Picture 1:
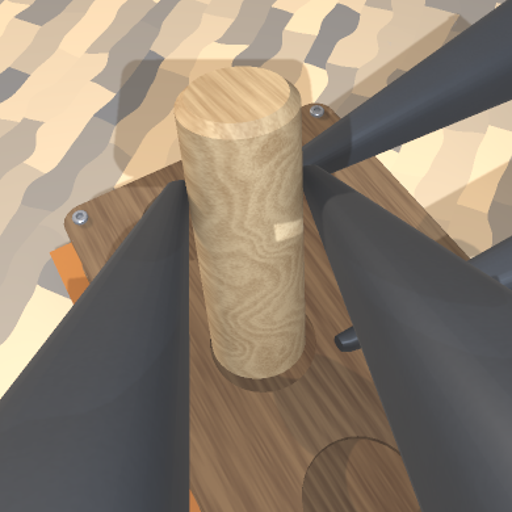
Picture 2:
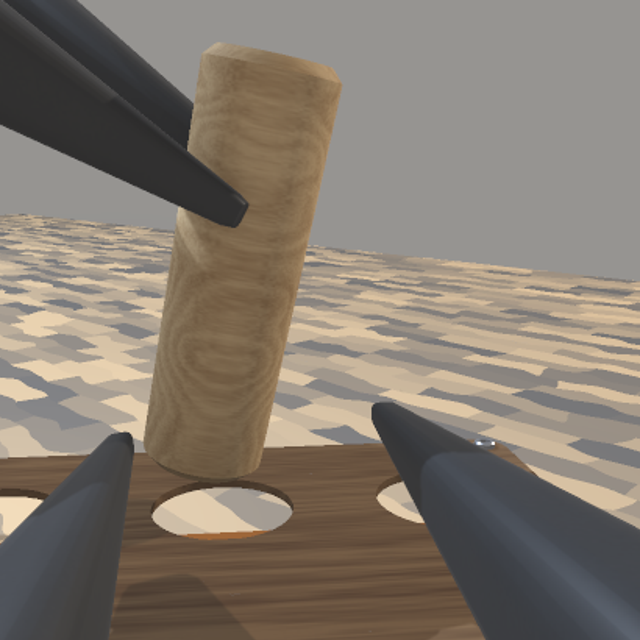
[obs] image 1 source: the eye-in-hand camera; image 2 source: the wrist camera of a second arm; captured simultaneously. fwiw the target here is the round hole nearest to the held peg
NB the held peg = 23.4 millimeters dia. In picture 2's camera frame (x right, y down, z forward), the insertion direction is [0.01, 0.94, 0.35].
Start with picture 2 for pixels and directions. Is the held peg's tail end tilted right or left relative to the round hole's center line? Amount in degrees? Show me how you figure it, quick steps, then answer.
Leading end at (200, 459)
50 mm back along its center line: (247, 202)
If it were straight, that would be at (190, 195)
The difference has a component of 56.9 px right
At about 5.72 px/mm, that's 56.9 / 5.72 = 9.9 mm
Its tail end leans asin(9.9 / 50) = 11° that way, so its leading end points left
So: Right, 11 degrees

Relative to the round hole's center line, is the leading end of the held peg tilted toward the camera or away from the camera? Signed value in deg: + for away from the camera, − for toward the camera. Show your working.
If it were straight, the held peg would be seen about 69° from end-on
It's seen about 65° from end-on
Its tail end leans 69 - 65 = 4° toward the camera, so its leading end points away from the camera
So: 4

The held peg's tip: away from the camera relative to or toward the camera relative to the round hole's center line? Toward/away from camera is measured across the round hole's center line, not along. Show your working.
Picture 2: leading end at (200, 459), round hole at (222, 507)
Picture 1: leading end at (259, 343), round hole at (263, 340)
Let g be the gap along the axis, d the offset away from picture 2's camera, and s the offset to the right in picture 2
s ≈ -4.0 mm
In picture 2 it looks 9.6 mm out along the axis: 0.91 g + 0.42 d + 0.01 s = 9.6
In picture 1 it looks -1.0 mm across the axis (right is positive): -0.89 d - 0.46 s = -1.0
Solving: g = 9.1 mm, d = 3.2 mm
So: Away
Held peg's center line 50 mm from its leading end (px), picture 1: (245, 191)
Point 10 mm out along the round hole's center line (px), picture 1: (262, 323)
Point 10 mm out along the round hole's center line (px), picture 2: (221, 460)
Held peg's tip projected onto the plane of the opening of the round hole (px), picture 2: (202, 501)
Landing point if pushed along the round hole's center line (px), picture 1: (259, 358)

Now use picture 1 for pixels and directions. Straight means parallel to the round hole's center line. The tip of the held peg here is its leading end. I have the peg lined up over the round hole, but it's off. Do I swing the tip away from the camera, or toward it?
Away from the camera.

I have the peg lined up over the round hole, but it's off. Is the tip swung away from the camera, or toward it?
Toward the camera.
